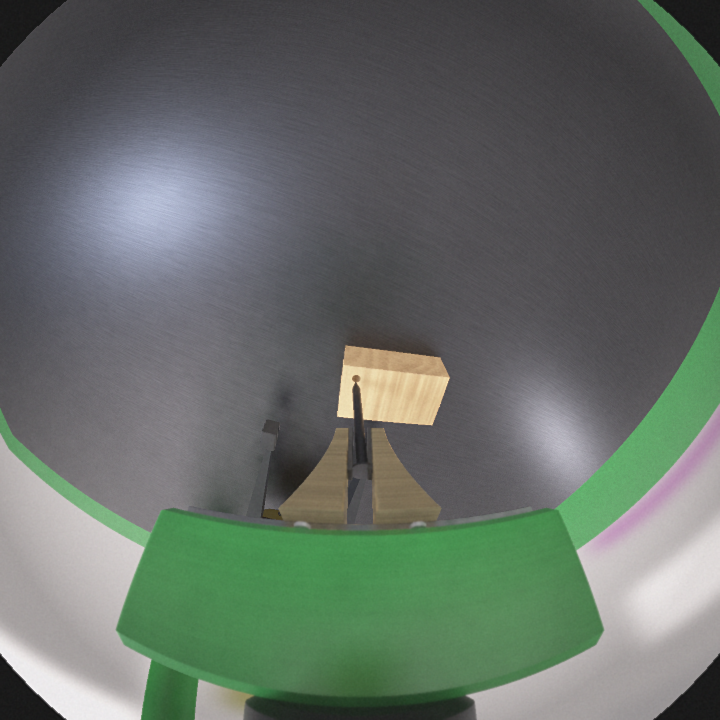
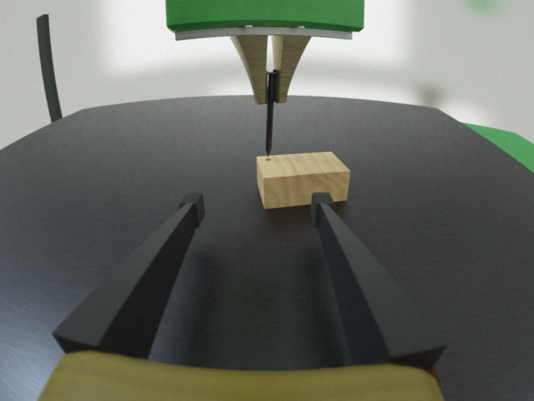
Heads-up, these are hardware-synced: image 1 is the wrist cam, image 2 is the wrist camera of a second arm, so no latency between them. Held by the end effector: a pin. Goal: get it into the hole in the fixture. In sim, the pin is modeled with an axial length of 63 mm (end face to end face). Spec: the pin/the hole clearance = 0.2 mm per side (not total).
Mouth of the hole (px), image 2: [268, 159]
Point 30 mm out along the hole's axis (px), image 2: [267, 120]
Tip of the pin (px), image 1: [355, 382]
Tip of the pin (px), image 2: [268, 157]
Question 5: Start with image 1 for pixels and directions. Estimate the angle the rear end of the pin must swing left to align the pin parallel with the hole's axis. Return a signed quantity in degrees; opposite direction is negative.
3
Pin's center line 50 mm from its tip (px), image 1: [360, 448]
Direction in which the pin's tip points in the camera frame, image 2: [-0.04, 0.87, 0.49]
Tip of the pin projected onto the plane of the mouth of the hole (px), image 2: [268, 159]
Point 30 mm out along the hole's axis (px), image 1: [355, 413]
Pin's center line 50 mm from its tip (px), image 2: [271, 90]
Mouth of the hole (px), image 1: [356, 378]
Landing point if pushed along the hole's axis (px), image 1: [355, 379]
